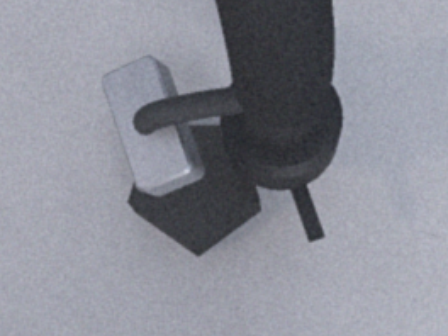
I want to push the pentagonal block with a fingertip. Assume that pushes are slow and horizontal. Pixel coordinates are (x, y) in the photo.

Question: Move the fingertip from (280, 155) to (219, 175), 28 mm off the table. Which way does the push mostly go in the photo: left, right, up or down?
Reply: left

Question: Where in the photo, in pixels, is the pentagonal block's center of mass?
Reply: (196, 186)

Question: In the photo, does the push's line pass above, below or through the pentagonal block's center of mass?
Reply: Through it

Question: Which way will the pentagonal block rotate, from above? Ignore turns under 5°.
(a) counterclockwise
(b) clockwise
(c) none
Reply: c
